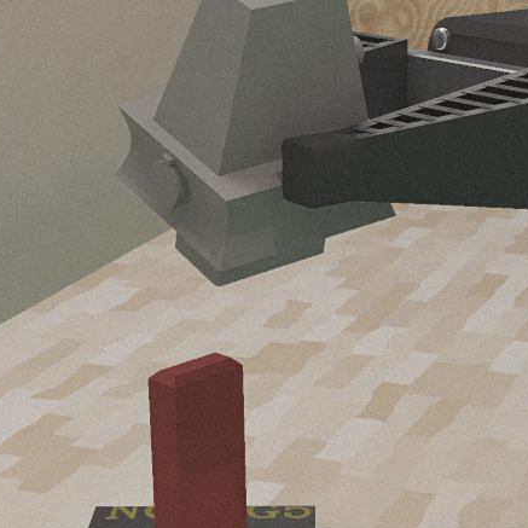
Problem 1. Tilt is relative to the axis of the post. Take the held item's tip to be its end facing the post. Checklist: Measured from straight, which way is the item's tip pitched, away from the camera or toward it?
The tip is pitched 19° away from the camera.
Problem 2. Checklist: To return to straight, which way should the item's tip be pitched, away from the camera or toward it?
The tip should be pitched 19° toward the camera.
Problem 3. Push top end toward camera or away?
away
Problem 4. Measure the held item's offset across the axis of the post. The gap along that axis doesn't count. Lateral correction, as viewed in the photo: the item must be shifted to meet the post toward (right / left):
Left
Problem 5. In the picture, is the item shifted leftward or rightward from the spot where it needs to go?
It's shifted rightward.
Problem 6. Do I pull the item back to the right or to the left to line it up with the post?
left
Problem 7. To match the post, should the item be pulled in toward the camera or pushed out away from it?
Pushed out
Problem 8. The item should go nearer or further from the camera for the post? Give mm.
Further, 8 mm.
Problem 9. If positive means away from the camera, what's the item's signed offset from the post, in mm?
-8 mm
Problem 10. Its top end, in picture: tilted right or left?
right
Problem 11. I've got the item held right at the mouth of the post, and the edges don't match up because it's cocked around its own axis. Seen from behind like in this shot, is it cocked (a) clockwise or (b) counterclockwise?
a
